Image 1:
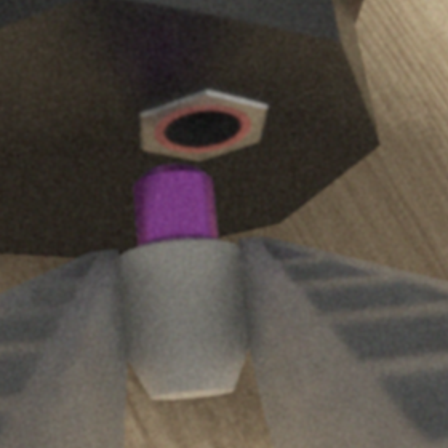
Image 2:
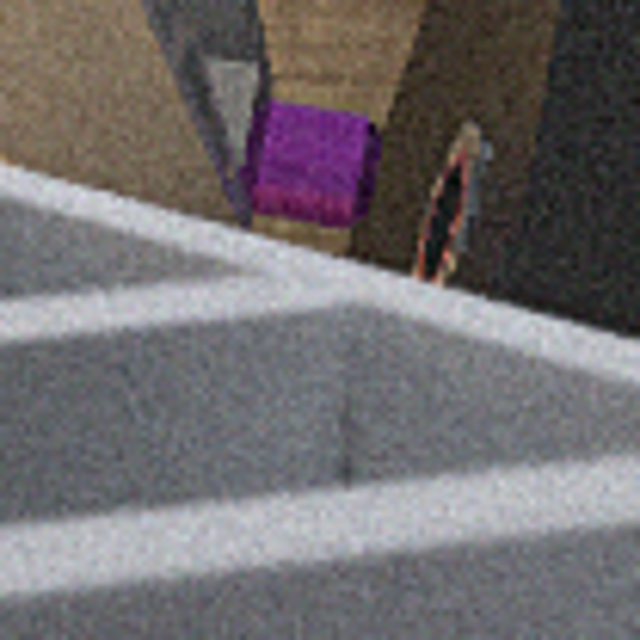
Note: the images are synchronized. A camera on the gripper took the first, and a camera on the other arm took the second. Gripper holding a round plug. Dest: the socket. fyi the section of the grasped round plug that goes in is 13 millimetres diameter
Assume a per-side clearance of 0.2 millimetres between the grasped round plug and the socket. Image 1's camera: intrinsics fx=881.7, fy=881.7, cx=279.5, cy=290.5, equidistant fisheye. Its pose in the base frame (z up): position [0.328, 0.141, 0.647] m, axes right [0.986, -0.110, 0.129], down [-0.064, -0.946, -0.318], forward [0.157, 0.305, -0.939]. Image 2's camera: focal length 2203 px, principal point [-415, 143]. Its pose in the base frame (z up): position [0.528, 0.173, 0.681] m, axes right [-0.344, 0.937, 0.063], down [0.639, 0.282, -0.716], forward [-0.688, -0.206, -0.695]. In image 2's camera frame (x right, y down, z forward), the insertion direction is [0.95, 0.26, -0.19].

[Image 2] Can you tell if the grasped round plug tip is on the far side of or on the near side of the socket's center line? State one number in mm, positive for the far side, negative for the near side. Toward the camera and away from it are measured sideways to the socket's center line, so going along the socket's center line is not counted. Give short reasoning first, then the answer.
Image 2: tip at [374, 175], socket at [442, 222]
Image 1: tip at [172, 173], socket at [202, 129]
Let g be the gap along the axis, d the offset away from image 2's camera, and s the offset downward in image 2
s ≈ -3.0 mm
In image 2 it looks 8.0 mm out along the axis: 0.98 g + 0.18 d = 8.0
In image 1 it looks -5.9 mm across the axis (right is positive): -0.82 d + 0.57 s = -5.9
Solving: g = 7.2 mm, d = 5.1 mm
Answer: 5.1
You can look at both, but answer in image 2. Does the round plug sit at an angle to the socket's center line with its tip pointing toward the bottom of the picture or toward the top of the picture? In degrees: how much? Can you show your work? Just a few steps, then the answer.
Tip at [374, 175]
10 mm back along its center line: [280, 159]
If it were straight, that would be at [282, 151]
The difference has a component of 8.1 px toward the bottom of the picture
At about 9.06 px/mm, that's 8.1 / 9.06 = 0.9 mm
Its back end leans asin(0.9 / 10) = 5° that way, so its tip points toward the top of the picture
Answer: 5° up
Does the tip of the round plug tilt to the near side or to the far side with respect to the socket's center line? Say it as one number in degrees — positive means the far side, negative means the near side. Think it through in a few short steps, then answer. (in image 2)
If it were straight, the round plug would be seen about 82° from end-on
It's seen about 87° from end-on
Its back end leans 87 - 82 = 5° to the far side, so its tip points to the near side
Answer: -5
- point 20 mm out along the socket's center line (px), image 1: [216, 239]
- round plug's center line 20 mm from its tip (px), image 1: [182, 292]
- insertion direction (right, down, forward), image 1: [-0.14, -0.94, 0.30]
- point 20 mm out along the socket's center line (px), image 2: [254, 172]
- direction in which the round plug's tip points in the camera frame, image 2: [0.94, 0.18, -0.28]
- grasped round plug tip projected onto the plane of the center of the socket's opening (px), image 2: [441, 193]
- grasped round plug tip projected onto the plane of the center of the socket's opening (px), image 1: [168, 135]
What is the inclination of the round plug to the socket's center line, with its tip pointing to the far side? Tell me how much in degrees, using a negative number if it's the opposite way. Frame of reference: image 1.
-7
